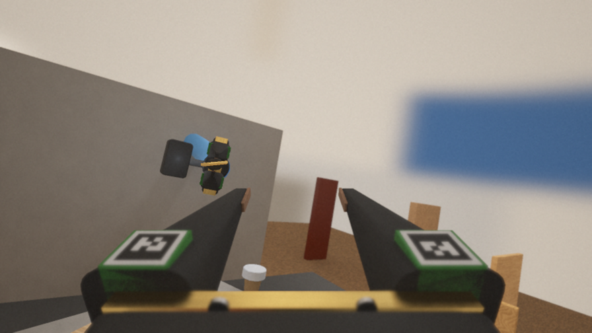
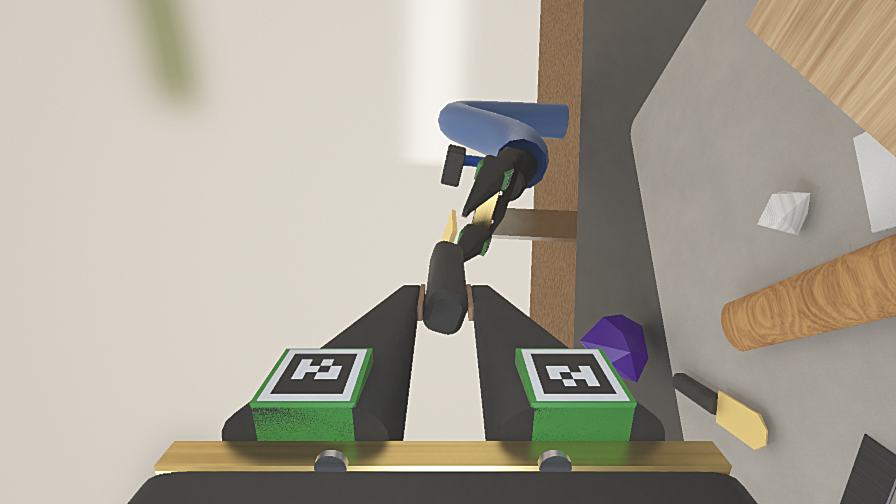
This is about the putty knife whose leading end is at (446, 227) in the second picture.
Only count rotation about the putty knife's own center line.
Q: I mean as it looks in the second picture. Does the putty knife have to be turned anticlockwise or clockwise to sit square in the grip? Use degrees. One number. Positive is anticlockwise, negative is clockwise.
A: 18
